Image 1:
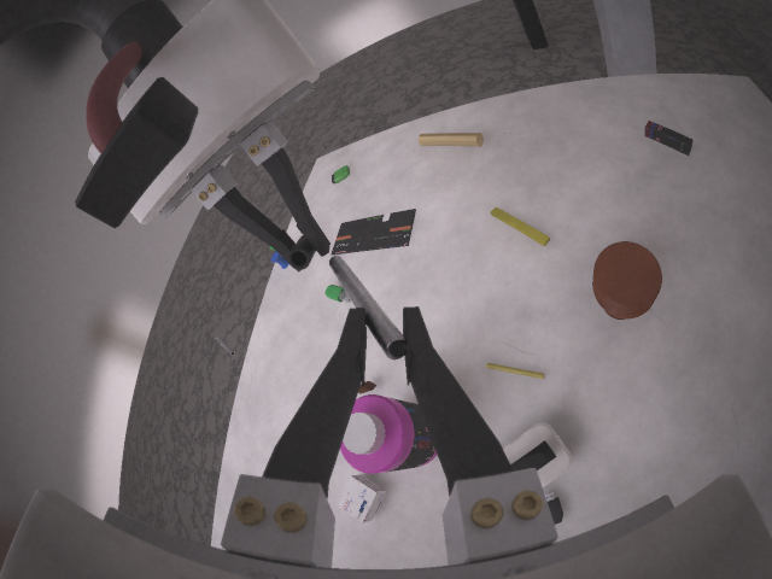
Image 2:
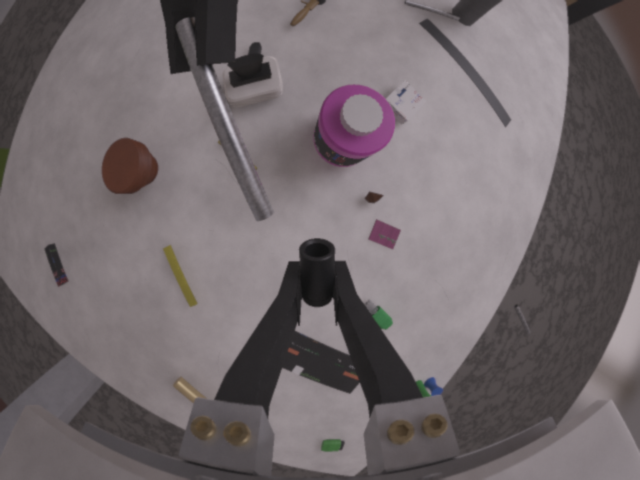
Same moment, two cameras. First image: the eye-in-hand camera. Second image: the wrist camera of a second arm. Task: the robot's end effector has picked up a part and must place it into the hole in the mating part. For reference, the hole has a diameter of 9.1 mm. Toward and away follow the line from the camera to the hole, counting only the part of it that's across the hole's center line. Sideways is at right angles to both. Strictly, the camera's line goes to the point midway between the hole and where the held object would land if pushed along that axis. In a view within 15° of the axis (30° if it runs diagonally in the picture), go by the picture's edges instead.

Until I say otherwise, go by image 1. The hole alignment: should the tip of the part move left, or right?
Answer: Left
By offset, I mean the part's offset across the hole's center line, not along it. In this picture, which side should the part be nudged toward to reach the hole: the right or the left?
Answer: It should be nudged toward the left.
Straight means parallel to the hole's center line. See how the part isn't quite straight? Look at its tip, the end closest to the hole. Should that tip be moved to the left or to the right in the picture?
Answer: Right
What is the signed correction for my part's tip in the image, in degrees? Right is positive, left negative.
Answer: 16.1°
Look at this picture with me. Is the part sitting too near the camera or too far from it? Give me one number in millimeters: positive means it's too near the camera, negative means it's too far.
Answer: +12.1 mm
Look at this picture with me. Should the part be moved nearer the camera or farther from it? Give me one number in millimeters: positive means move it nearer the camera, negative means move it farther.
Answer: -12.1 mm
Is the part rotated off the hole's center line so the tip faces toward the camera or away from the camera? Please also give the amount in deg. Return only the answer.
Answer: Away, 13.1 degrees
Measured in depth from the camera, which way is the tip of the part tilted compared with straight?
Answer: Away from the camera
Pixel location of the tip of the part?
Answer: (336, 262)
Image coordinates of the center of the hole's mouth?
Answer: (298, 259)
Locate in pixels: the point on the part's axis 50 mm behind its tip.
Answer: (363, 301)
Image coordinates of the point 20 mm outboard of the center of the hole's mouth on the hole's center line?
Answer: (289, 274)
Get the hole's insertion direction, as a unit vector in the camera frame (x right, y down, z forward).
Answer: [-0.02, -0.48, 0.88]
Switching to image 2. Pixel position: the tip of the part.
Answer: (264, 216)
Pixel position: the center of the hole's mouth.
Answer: (317, 248)
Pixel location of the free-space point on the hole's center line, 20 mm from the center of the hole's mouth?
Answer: (316, 200)
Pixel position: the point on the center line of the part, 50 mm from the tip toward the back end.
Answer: (214, 99)
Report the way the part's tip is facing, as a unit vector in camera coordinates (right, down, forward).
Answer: [0.33, 0.83, 0.45]
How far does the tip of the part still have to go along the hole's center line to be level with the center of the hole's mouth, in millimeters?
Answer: 7.5 mm
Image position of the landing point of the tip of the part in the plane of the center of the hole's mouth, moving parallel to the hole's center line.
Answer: (267, 231)
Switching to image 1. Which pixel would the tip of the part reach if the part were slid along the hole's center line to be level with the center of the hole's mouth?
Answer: (337, 257)
